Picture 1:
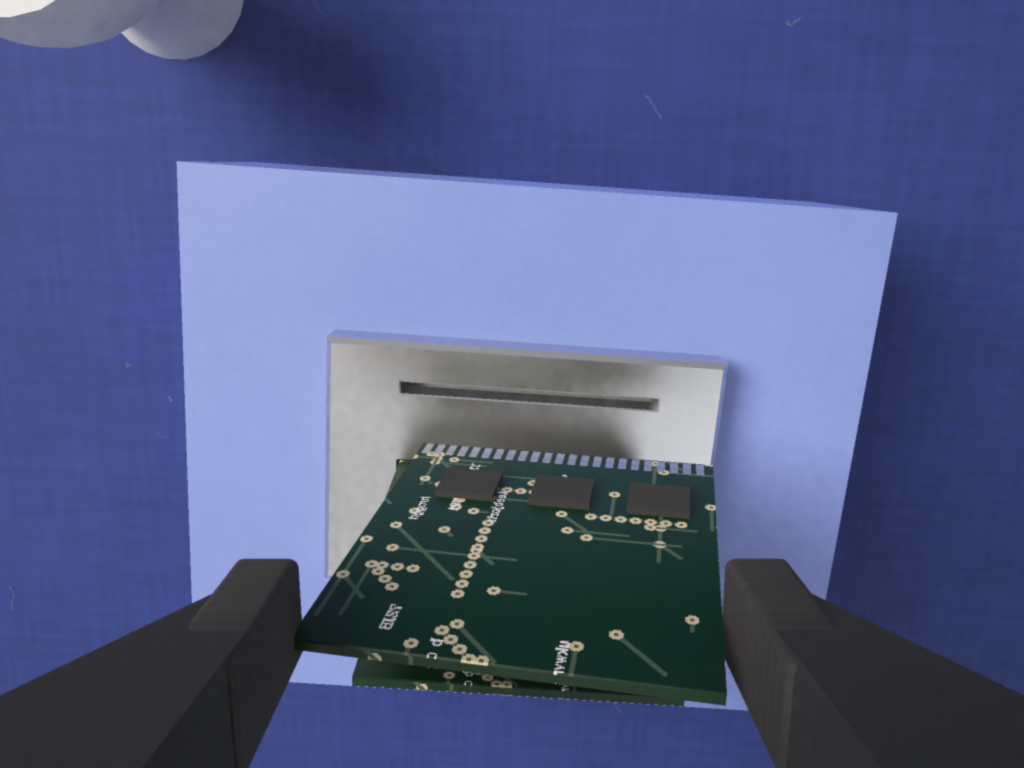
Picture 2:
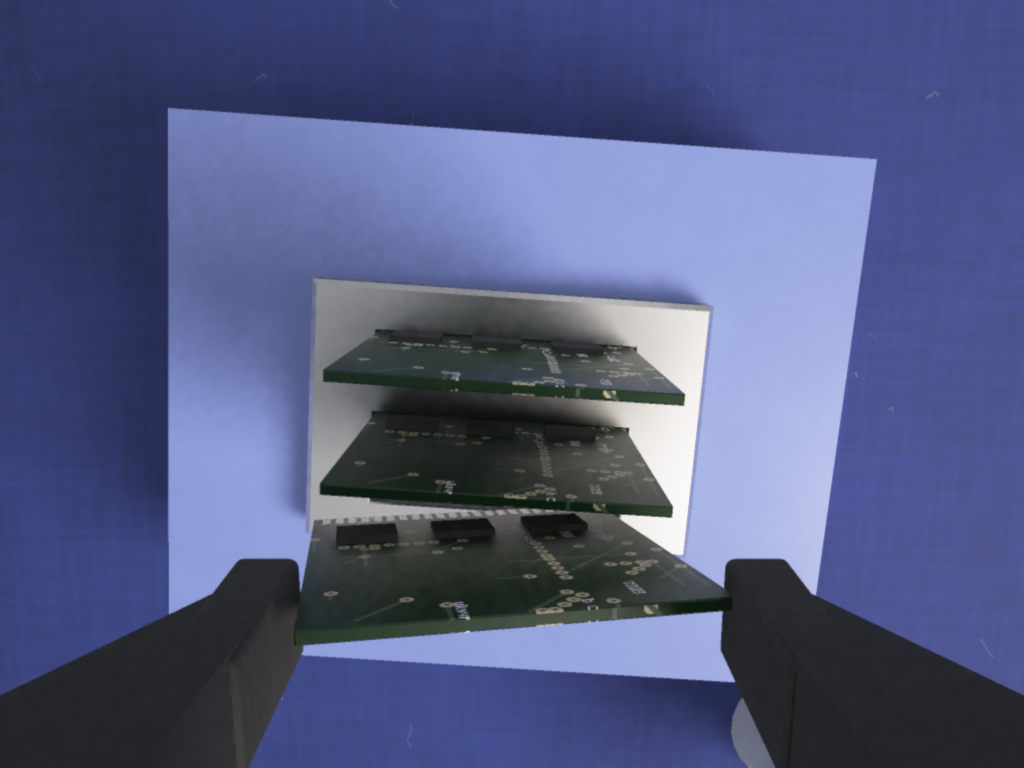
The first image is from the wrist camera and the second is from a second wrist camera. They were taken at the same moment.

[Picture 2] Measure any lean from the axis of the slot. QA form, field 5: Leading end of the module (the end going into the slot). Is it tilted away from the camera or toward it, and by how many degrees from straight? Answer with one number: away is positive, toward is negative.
7.8°
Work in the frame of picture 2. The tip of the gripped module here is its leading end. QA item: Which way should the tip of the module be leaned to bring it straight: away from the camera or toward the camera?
The tip should be leaned 7.8° toward the camera.
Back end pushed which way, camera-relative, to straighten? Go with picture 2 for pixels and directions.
Away from the camera.
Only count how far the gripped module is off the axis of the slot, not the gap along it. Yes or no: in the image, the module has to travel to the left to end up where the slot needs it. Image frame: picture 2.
No
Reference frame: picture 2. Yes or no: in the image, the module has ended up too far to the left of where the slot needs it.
Yes
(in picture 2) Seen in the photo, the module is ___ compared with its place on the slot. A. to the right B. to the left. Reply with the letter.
B
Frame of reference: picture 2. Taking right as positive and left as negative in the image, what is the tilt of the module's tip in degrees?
-10.2°
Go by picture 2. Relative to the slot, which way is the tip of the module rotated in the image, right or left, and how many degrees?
Left, 10.2 degrees
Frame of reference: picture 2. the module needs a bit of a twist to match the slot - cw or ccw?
cw
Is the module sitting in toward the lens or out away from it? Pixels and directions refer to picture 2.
in
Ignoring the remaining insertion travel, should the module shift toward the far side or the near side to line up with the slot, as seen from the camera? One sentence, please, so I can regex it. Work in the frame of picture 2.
It should shift toward the far side.
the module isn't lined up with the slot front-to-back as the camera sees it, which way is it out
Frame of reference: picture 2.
forward, toward the camera
